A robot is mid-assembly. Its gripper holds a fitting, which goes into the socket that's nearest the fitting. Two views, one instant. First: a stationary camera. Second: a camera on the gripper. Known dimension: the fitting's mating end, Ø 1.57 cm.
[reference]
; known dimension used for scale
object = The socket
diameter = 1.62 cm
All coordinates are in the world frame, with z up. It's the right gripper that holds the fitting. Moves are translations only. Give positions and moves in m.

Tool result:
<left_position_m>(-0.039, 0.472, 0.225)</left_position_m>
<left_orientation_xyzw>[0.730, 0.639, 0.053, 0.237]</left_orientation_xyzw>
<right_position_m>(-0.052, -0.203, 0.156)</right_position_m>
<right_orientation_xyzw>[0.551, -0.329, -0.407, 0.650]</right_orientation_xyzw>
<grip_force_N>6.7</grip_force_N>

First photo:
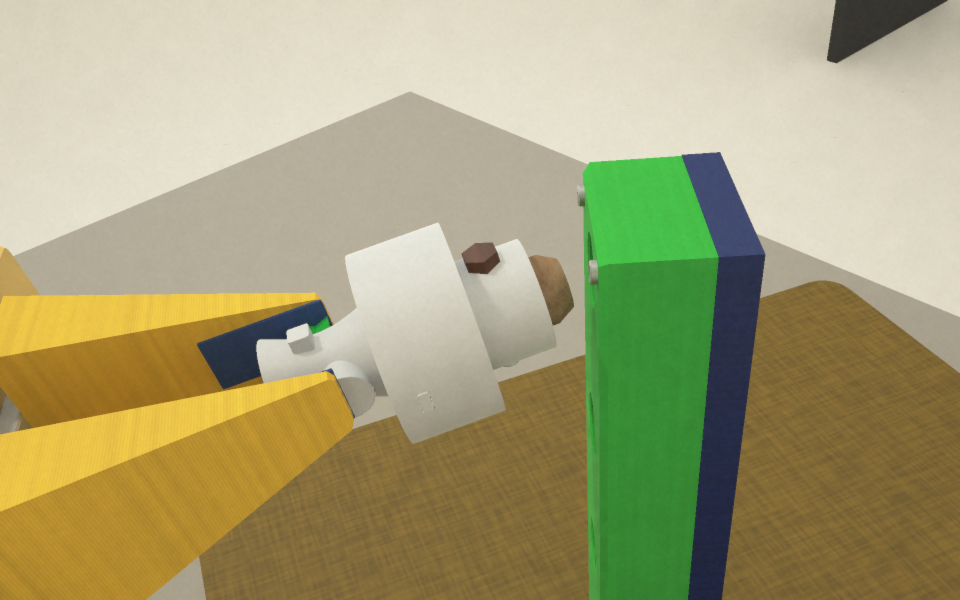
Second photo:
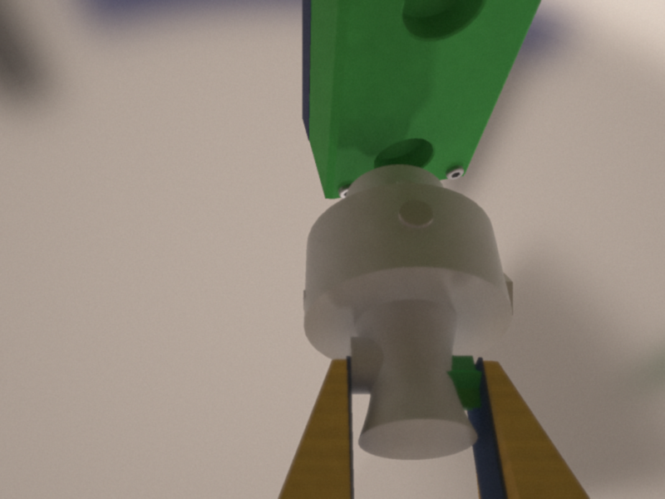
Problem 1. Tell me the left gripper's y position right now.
0.472 m
